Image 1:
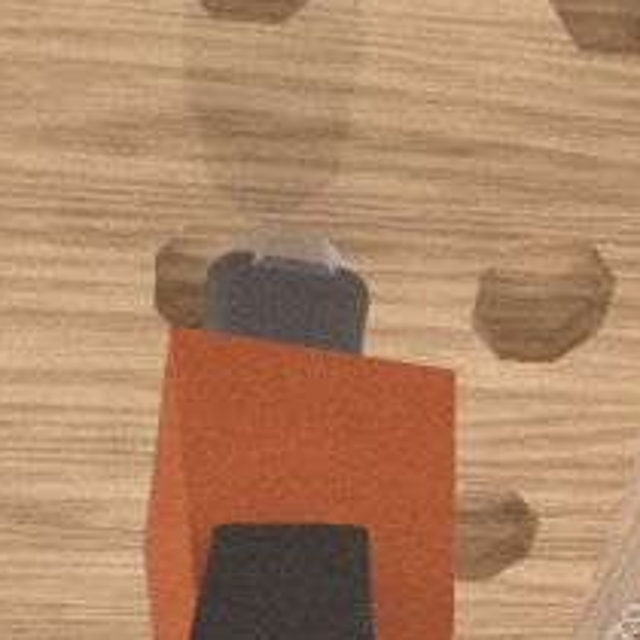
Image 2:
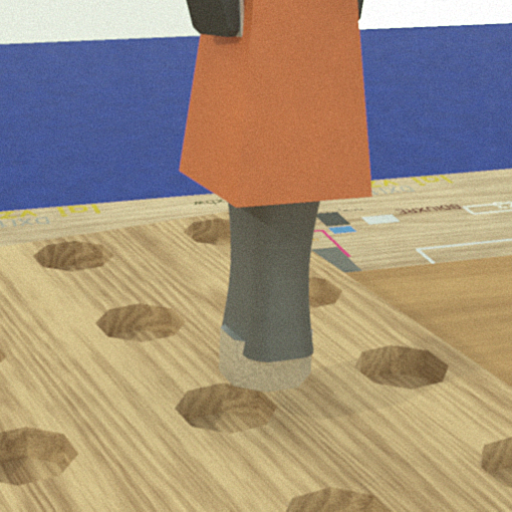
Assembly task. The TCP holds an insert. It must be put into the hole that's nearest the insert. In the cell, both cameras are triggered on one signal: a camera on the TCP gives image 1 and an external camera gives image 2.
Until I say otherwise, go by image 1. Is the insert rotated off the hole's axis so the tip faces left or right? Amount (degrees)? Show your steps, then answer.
Tip at (282, 287)
50 mm back along its center line: (293, 497)
If it were straight, that would be at (324, 516)
The difference has a component of 28.0 px left
At about 8.76 px/mm, that's 28.0 / 8.76 = 3.2 mm
Its back end leans asin(3.2 / 50) = 4° that way, so its tip points right
Answer: right, 4°
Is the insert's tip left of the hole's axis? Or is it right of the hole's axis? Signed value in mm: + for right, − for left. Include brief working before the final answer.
Tip at (282, 287), hole at (228, 285)
Gap along the axis ≈ 10.1 mm
Pushed straight in, it lands at (276, 250)
Its miss has a component of 52.7 px right
Scale that way ≈ 6.78 px/mm
Offset = 52.7 / 6.78 = 7.8 mm
Answer: 7.8
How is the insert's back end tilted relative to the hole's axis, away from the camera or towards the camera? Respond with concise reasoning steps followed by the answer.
If it were straight, the insert would be seen about 31° from end-on
It's seen about 27° from end-on
Its back end leans 31 - 27 = 4° towards the camera, so its tip points away from the camera
Answer: towards
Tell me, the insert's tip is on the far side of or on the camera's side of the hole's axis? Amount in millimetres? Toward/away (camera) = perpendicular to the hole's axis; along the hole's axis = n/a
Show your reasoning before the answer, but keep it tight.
Image 1: tip at (282, 287), hole at (228, 285)
Image 2: tip at (264, 374), hole at (226, 407)
Let g be the gap along the axis, d the offset away from image 1's camera, and s the offset to the right in image 1
s ≈ 7.8 mm
In image 1 it looks 1.1 mm out along the axis: 0.5 g + 0.86 d - 0.03 s = 1.1
In image 2 it looks 7.3 mm out along the axis: 0.87 g - 0.31 d - 0.37 s = 7.3
Solving: g = 10.2 mm, d = -4.4 mm
Answer: camera's side, 4.4 mm
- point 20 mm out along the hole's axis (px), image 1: (237, 361)
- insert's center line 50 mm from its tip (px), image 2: (274, 152)
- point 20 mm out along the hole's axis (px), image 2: (228, 327)
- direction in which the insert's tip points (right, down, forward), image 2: [-0.04, 0.96, 0.29]
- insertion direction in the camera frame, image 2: [-0.03, 0.93, 0.37]
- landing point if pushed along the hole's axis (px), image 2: (263, 415)
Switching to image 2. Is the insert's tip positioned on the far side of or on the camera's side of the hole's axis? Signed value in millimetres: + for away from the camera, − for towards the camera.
-3.0
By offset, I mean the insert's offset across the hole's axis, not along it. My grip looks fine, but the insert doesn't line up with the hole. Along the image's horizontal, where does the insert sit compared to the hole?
To the right of it.
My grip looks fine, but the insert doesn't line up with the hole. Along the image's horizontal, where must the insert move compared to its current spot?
To the left of it.
